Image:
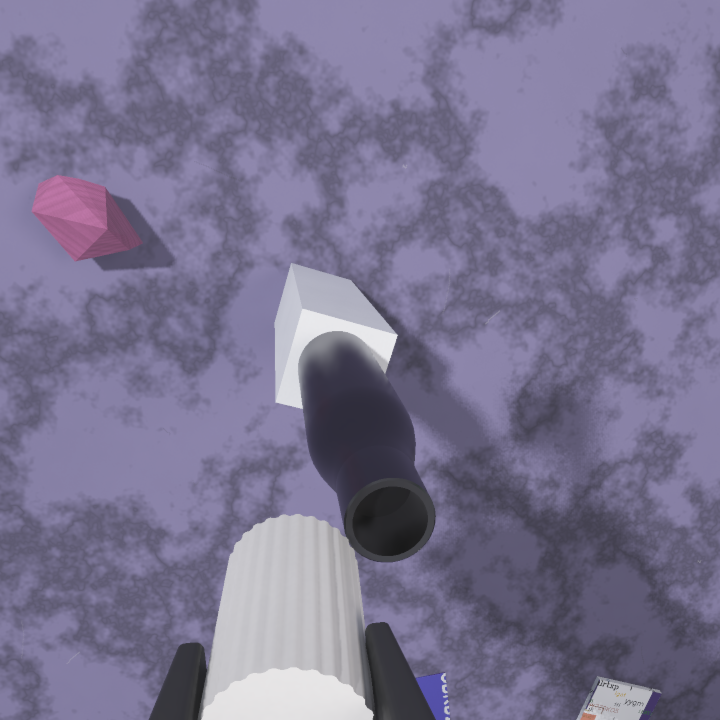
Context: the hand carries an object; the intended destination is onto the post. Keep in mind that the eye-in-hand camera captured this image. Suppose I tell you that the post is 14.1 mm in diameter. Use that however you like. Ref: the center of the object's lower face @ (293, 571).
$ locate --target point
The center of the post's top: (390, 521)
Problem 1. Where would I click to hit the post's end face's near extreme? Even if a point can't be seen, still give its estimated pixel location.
(383, 479)
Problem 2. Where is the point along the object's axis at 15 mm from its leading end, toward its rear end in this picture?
(290, 641)
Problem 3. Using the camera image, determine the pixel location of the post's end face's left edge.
(344, 531)
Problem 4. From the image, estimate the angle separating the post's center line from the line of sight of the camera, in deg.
30
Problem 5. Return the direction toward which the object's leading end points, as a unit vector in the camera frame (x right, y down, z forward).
[-0.07, -0.29, 0.95]
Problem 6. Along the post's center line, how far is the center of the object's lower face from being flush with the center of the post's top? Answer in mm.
0.8 mm
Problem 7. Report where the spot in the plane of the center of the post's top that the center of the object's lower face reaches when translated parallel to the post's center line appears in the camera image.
(292, 568)
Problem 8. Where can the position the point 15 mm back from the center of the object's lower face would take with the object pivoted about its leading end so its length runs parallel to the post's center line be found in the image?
(296, 636)
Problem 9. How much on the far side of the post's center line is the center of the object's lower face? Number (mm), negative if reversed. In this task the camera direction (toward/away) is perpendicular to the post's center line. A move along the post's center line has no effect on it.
4.3
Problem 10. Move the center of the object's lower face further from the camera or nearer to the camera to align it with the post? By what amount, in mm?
4.3 mm nearer
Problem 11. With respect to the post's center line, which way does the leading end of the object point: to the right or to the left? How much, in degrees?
3 deg right
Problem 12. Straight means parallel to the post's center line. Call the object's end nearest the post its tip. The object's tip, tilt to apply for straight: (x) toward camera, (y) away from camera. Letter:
y
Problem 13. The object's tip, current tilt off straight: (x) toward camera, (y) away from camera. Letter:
x
